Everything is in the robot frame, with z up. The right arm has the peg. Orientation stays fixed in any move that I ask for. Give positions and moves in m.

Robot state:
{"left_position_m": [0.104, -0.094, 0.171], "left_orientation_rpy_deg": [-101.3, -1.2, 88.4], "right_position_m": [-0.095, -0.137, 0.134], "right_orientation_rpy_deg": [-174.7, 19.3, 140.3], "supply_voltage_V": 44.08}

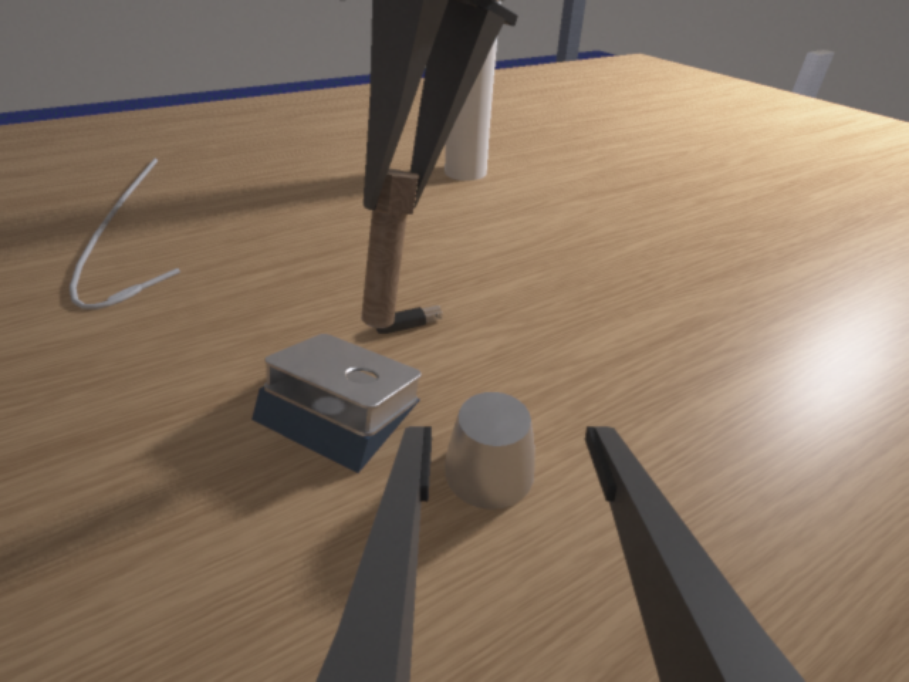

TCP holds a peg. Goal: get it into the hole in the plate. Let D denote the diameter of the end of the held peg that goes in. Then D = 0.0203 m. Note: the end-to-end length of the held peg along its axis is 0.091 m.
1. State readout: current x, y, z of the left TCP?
[0.104, -0.094, 0.171]
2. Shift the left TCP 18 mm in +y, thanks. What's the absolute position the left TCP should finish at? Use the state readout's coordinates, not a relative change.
[0.104, -0.076, 0.171]
